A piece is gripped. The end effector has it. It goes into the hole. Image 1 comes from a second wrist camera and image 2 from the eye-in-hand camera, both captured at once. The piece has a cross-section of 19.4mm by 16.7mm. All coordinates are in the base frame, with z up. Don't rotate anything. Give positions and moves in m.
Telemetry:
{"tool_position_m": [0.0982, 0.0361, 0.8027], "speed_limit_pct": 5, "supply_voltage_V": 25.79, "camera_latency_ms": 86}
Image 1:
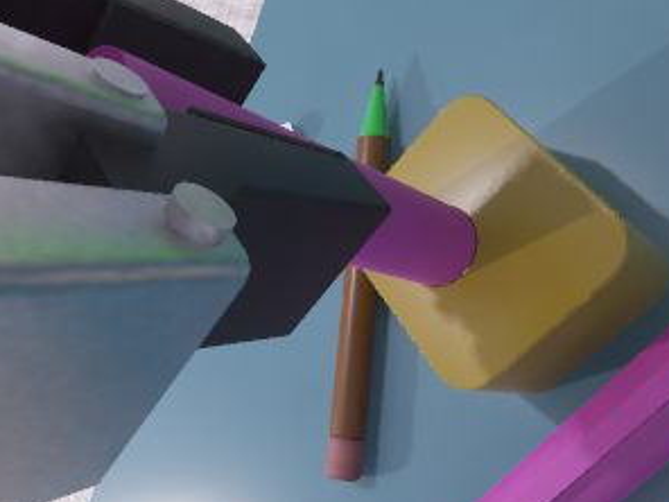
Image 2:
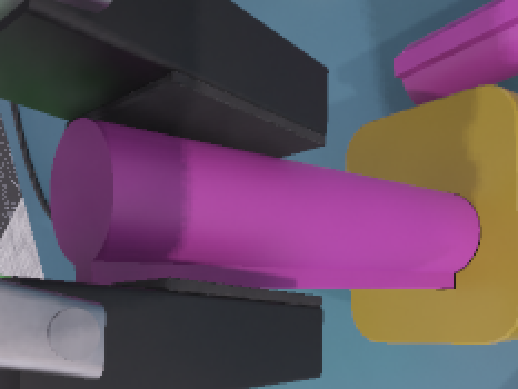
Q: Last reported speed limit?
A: 5%
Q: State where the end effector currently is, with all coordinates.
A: [0.0982, 0.0361, 0.8027]
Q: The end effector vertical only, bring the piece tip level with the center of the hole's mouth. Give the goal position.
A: [0.0982, 0.0361, 0.8023]
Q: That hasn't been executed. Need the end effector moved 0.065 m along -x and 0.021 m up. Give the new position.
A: [0.0332, 0.0361, 0.8237]
